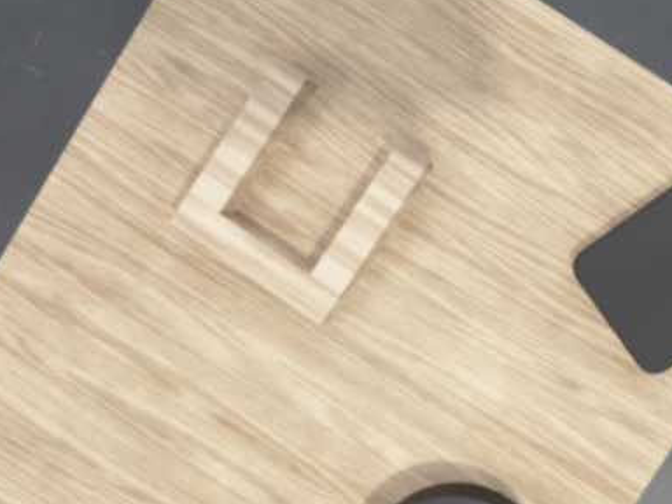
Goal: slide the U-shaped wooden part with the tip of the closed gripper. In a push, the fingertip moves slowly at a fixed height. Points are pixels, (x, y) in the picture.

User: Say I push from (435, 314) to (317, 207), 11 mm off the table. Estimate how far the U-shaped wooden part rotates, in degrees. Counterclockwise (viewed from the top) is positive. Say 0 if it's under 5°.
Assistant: 7
